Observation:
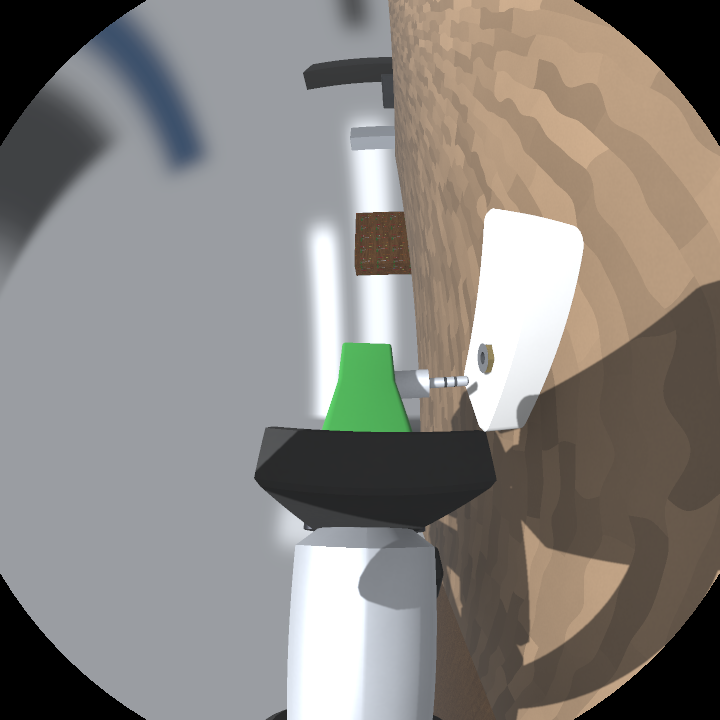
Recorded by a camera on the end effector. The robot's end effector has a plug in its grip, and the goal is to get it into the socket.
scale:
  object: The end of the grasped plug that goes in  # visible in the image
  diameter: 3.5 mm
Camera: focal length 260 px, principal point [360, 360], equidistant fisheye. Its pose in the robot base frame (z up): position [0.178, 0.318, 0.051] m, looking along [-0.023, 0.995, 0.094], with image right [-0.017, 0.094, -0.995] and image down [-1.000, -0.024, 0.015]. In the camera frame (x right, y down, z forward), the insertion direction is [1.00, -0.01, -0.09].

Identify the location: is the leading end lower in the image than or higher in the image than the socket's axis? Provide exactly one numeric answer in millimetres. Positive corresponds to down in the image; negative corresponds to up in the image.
7.5
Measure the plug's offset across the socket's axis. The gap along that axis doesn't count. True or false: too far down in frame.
True
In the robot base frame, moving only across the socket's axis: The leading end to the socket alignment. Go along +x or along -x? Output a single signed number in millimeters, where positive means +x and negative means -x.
7.8
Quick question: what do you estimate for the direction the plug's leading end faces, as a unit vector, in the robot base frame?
[0.05, -0.09, -0.99]
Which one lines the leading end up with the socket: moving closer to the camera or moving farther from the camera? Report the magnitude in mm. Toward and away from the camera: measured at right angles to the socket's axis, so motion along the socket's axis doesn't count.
5.0 mm closer
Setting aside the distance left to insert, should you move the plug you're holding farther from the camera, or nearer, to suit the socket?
Nearer
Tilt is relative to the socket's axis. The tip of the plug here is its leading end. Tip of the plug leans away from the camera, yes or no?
No
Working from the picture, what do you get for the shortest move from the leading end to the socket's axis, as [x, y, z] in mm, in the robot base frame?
[7.8, -4.5, 0.0]
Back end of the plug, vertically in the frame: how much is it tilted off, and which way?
2°, down
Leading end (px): [468, 380]
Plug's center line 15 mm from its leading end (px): [425, 383]
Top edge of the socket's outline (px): [482, 351]
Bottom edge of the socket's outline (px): [482, 364]
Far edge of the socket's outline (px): [480, 358]
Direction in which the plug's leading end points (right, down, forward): [0.98, -0.06, -0.19]
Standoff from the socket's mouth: 3.7 mm
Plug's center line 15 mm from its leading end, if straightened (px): [425, 381]
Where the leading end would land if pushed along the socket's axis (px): [477, 380]
